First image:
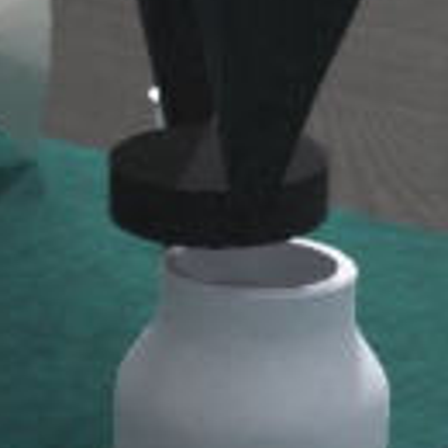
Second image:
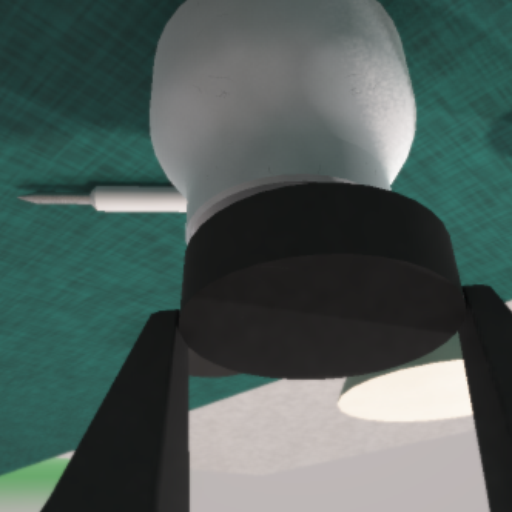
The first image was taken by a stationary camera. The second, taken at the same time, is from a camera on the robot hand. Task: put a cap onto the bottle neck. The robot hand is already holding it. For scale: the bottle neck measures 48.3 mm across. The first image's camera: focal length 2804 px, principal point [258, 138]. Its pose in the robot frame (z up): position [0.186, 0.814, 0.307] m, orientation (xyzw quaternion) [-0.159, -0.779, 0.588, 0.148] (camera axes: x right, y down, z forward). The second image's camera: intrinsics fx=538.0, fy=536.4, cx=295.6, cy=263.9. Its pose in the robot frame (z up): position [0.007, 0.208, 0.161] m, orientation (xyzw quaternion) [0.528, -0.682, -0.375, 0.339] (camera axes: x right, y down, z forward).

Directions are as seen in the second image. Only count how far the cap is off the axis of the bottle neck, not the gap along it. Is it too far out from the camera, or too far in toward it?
Too far in toward the camera, 9 mm.
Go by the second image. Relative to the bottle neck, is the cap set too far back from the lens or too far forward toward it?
Too far forward toward the lens, 9 mm.
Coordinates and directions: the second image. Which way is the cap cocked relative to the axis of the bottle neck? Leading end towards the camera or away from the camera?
away
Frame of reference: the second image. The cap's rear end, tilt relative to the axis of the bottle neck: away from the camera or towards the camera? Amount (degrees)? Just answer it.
3 degrees towards
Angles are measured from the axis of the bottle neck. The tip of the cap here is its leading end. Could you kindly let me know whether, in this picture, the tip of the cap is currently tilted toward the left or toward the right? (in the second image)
The tip is tilted toward the right.
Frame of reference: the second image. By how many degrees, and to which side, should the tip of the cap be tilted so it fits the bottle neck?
2° to the left
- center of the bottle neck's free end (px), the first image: [258, 262]
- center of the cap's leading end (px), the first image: [219, 211]
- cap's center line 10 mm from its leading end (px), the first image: [219, 172]
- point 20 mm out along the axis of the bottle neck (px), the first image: [261, 183]
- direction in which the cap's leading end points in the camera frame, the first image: [0.00, 0.95, 0.30]
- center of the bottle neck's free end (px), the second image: [292, 243]
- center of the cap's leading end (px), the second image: [317, 267]
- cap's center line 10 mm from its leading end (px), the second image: [320, 311]
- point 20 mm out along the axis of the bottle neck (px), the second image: [298, 323]
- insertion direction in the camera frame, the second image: [-0.07, -0.87, 0.49]
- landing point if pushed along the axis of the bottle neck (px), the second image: [312, 220]
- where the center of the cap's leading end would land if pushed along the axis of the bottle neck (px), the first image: [217, 258]
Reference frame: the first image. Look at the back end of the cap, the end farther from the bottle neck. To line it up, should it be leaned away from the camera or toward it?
Away
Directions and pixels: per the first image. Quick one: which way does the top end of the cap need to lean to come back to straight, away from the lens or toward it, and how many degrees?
Away from the lens, 2°
